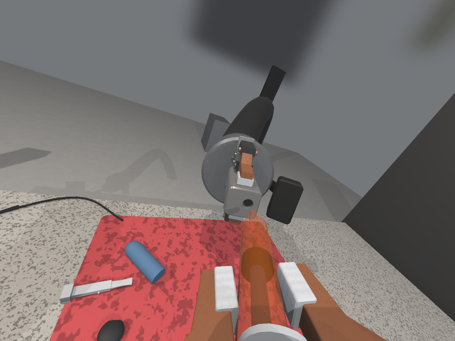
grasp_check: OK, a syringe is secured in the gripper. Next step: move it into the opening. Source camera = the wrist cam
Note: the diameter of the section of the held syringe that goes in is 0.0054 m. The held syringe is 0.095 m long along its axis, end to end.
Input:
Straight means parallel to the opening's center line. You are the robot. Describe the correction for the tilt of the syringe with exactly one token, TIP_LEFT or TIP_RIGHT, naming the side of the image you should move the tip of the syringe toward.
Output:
TIP_LEFT

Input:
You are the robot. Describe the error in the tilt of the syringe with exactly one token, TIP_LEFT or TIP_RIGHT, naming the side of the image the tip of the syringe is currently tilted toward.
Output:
TIP_RIGHT

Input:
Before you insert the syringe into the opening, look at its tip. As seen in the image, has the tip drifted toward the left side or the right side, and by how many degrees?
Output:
The right side, 4.5 degrees

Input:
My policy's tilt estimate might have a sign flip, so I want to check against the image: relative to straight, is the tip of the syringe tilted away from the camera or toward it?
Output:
The tip is tilted away from the camera.

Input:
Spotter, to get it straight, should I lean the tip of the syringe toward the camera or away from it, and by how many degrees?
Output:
Toward the camera, 3.9°

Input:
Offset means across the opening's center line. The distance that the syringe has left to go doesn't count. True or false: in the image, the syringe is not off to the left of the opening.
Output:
True

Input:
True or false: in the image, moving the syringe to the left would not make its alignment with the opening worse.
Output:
True

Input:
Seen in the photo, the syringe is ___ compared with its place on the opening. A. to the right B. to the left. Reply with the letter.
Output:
A
